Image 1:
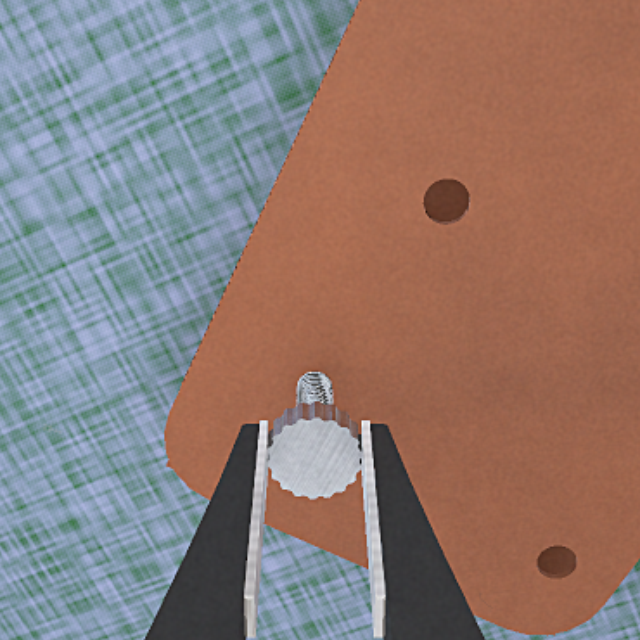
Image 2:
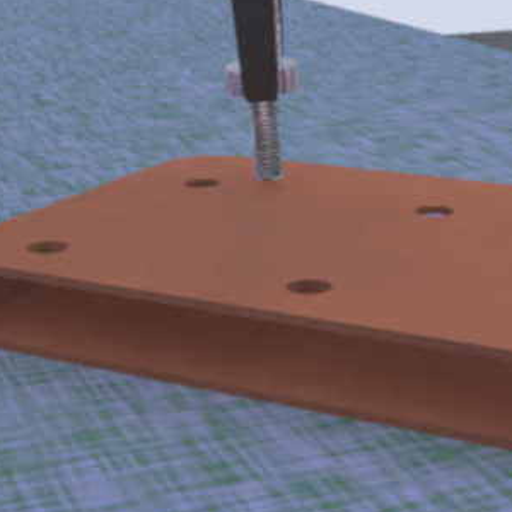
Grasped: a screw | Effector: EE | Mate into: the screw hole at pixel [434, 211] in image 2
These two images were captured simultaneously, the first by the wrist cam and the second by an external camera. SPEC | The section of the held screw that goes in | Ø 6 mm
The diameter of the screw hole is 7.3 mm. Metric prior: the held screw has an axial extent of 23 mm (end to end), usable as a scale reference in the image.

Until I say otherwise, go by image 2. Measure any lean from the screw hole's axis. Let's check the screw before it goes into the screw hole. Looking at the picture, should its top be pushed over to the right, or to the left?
Right
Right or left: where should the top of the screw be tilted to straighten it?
right
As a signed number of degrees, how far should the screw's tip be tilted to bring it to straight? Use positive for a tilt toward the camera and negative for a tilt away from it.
+4°
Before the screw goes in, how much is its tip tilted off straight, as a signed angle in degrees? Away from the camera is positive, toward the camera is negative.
+4°
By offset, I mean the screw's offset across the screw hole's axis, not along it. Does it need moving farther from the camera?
No.
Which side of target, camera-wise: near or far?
Far.
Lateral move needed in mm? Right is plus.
31.3 mm
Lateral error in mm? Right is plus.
-31.3 mm
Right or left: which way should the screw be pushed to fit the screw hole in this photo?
It should be pushed to the right.
